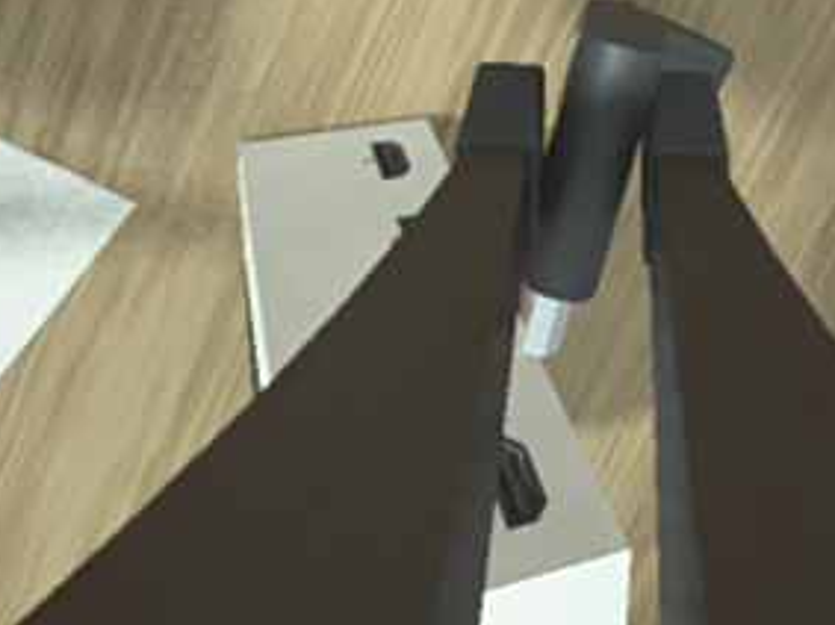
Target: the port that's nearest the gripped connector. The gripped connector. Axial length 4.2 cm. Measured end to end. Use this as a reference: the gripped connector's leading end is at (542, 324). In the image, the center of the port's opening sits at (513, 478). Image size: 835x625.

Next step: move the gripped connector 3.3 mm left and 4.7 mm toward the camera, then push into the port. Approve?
No. That move goes the wrong way. Swing the gripped connector's back end 12° left and 3° toward the camera, pivoting on its tip. Roll it 22° counterclockwise, as seen from its back end. Shift the gripped connector 3.3 mm left and 4.7 mm away from the camera. Then push it straight in.
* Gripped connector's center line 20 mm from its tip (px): (579, 187)
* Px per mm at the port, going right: 7.1
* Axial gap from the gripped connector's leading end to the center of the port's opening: 29.9 mm
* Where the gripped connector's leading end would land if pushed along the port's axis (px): (536, 506)
